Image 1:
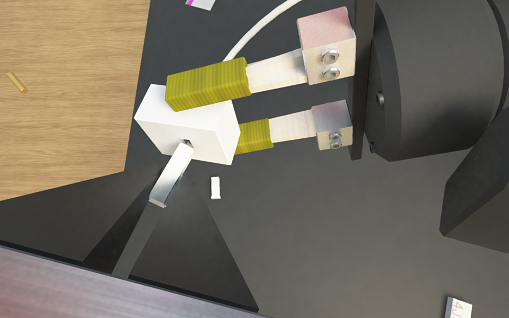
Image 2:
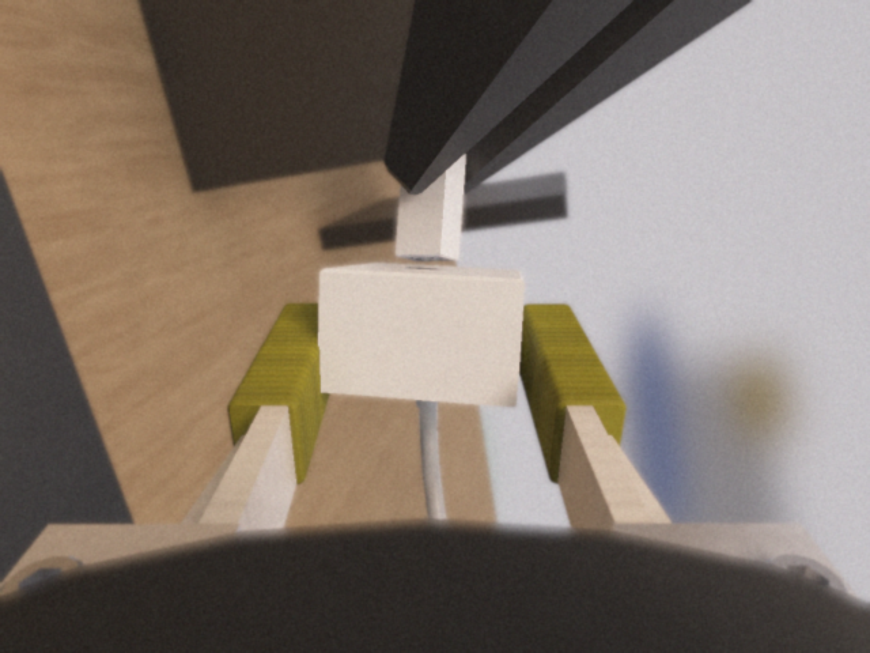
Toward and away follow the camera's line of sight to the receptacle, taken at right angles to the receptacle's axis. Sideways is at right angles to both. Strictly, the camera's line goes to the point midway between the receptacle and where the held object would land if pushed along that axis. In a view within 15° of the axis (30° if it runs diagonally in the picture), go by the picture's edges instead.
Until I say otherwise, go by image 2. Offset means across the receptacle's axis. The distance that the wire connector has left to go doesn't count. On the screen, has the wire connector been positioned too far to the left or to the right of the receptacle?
It has been positioned too far to the left.
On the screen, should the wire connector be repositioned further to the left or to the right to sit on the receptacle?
It should be repositioned further to the right.
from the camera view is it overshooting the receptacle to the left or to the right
to the left
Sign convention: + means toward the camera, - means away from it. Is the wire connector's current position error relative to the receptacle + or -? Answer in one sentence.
The error is +.
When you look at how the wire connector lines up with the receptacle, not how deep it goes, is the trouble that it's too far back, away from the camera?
No
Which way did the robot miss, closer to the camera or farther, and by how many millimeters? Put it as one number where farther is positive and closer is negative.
-1.0 mm
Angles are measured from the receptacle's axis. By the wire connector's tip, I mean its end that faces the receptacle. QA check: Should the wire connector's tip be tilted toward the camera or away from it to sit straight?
The tip should be tilted 9° away from the camera.
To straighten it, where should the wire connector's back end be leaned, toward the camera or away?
It should be leaned toward the camera.
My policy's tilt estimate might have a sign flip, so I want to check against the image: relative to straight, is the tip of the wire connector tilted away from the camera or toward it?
The tip is tilted toward the camera.
